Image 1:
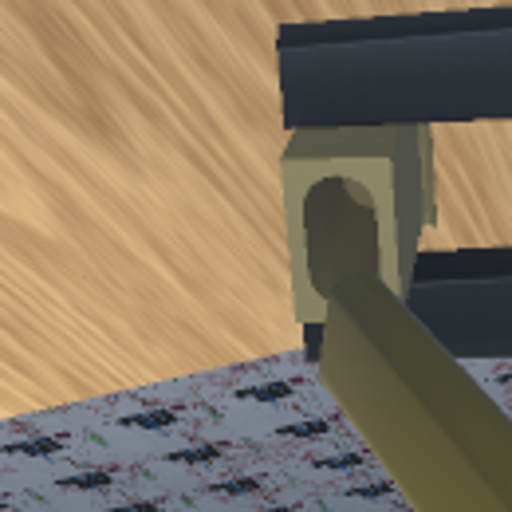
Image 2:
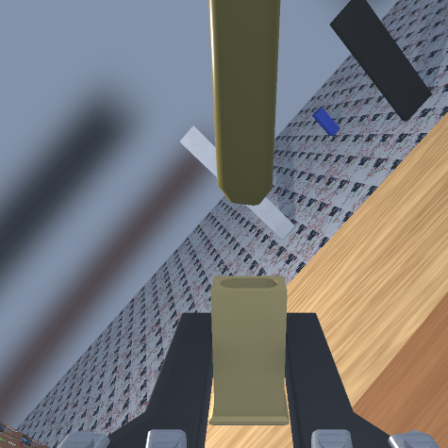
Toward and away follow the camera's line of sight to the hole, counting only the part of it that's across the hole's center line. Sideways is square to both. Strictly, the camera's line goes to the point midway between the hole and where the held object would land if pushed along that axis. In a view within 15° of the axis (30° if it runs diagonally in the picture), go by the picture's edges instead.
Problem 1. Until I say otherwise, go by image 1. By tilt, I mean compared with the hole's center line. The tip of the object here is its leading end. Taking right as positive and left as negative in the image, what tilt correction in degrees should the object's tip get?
20°

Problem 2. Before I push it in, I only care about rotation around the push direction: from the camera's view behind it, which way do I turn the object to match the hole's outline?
Counterclockwise

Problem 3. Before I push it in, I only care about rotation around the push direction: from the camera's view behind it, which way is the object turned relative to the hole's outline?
Clockwise

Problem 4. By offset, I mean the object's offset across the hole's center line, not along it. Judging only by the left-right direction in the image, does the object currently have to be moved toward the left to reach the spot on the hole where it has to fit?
Yes

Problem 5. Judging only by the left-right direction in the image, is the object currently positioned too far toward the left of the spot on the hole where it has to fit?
No

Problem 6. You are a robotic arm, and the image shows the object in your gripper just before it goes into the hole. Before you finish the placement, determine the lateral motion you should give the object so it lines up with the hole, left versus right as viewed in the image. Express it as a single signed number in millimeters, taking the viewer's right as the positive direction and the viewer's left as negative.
-3 mm
